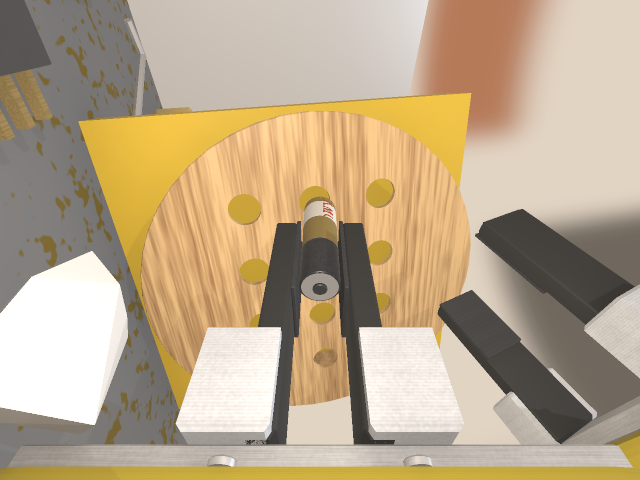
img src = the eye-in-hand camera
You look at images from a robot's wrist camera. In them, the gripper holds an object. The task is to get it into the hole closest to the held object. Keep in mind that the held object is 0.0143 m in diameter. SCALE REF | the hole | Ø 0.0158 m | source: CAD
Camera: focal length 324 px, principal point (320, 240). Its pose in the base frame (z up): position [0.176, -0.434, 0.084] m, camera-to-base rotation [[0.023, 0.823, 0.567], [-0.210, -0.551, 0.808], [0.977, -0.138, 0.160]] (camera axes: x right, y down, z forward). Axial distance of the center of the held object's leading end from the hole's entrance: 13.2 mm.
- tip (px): (319, 209)
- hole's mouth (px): (314, 201)
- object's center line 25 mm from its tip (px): (319, 242)
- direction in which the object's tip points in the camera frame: [0.00, -0.61, 0.80]
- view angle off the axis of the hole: 20°
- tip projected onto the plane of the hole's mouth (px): (314, 201)
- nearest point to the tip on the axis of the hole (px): (320, 209)

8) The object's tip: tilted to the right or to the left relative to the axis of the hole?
right

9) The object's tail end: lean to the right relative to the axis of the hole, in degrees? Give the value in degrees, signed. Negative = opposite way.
-11

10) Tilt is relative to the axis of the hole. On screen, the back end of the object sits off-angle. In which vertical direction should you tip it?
Up

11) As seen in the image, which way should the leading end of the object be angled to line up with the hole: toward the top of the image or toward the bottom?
bottom

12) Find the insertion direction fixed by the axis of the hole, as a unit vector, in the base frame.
[0.17, 0.98, 0.00]

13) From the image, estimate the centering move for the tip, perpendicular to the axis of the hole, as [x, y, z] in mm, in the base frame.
[0.0, 0.0, 0.1]

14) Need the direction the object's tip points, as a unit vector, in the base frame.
[-0.05, 0.98, 0.21]
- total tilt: 18°
